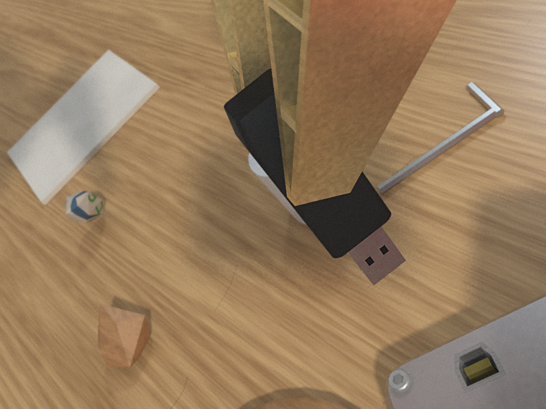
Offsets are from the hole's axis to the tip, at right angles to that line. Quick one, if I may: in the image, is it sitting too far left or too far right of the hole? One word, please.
left
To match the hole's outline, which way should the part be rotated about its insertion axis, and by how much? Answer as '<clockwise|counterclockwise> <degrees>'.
clockwise 15
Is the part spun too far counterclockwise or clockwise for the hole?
Counterclockwise
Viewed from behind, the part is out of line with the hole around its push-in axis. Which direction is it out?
Counterclockwise
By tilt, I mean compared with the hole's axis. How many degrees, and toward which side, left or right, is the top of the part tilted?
3 degrees, left
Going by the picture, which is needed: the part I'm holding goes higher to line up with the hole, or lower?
lower
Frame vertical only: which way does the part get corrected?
Toward the bottom
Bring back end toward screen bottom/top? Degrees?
Toward screen bottom, 11°
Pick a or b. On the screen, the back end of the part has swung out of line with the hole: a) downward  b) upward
b
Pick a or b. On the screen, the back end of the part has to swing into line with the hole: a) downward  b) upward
a
